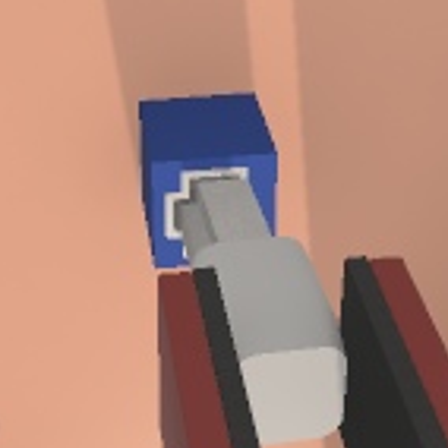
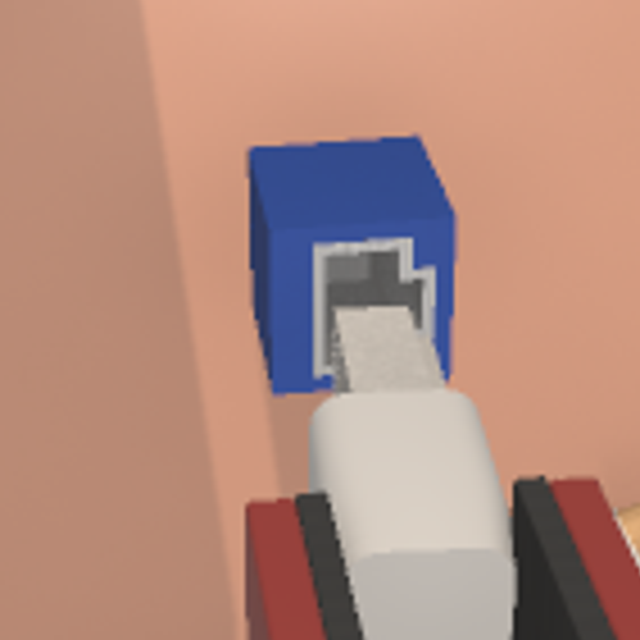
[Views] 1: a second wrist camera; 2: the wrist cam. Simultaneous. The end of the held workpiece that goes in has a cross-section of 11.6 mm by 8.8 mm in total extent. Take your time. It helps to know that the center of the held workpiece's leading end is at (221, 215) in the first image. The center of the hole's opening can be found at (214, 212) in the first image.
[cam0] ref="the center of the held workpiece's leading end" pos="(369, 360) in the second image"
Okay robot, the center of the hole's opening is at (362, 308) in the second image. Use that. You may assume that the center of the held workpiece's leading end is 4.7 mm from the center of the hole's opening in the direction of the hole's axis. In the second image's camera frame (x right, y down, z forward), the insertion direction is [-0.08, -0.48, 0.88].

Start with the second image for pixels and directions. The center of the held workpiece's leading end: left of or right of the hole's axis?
left
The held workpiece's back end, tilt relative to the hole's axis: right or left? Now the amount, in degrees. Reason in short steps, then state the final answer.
Tip at (369, 360)
30 mm back along its center line: (418, 578)
If it were straight, that would be at (438, 577)
The difference has a component of 19.8 px left
At about 13.27 px/mm, that's 19.8 / 13.27 = 1.5 mm
Its back end leans asin(1.5 / 30) = 3° that way, so its tip points right
Answer: left, 3°
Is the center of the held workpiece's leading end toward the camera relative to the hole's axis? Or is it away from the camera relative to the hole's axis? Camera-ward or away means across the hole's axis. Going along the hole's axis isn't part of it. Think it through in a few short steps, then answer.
The second image: tip at (369, 360), hole at (362, 308)
The first image: tip at (221, 215), hole at (214, 212)
Let g be the gap along the axis, d the offset away from the second image's camera, and s the offset to the right in the second image
s ≈ -0.9 mm
In the second image it looks 4.7 mm out along the axis: 0.54 g + 0.84 d = 4.7
In the first image it looks 0.6 mm out along the axis: 0.58 g - 0.81 d + 0.05 s = 0.6
Solving: g = 4.7 mm, d = 2.6 mm
Answer: away
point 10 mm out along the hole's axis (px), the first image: (226, 256)
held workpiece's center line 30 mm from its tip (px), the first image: (277, 368)
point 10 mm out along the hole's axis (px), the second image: (381, 367)
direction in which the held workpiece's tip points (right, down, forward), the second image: [-0.03, -0.48, 0.88]
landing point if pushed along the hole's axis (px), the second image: (360, 333)
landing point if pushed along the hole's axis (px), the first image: (215, 196)
